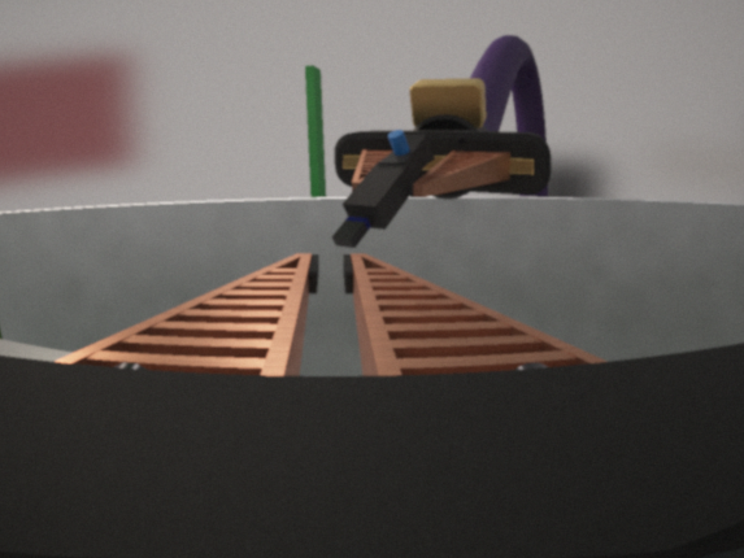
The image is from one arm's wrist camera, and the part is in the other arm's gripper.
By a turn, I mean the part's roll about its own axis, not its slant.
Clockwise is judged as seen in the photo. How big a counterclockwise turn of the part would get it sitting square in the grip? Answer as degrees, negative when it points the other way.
-10
